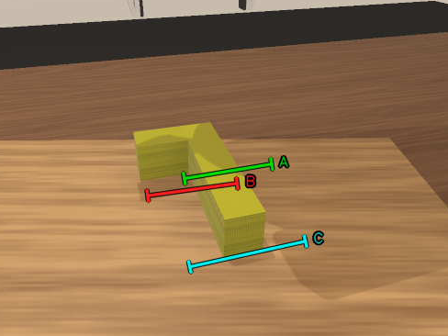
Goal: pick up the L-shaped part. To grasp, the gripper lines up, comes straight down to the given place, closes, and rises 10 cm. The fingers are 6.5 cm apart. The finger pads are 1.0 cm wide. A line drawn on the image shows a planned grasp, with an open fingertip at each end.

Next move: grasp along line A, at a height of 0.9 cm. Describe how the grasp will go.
It's held firmly, and lifts cleanly.
